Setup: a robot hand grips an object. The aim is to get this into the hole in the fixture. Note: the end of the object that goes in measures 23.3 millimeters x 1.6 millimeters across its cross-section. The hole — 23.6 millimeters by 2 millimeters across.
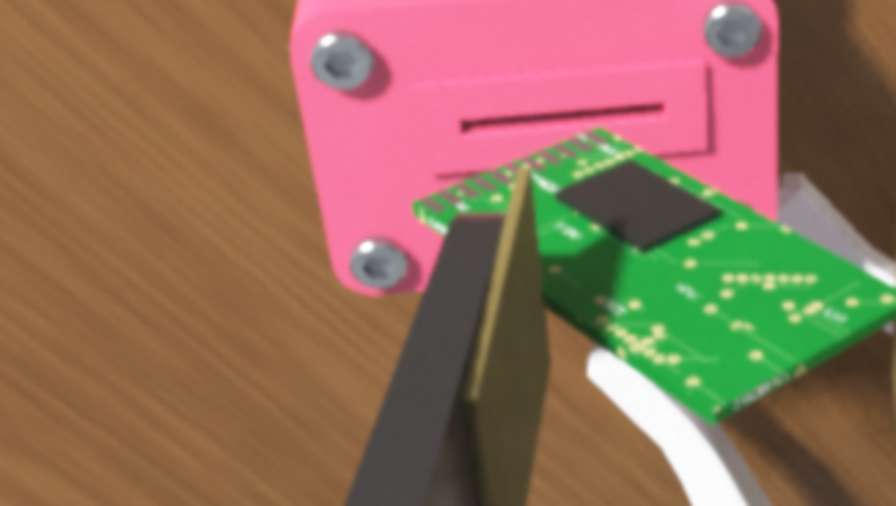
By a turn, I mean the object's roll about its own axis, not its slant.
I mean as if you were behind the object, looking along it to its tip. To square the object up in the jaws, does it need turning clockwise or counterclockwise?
clockwise

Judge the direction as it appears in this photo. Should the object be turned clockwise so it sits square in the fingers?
yes
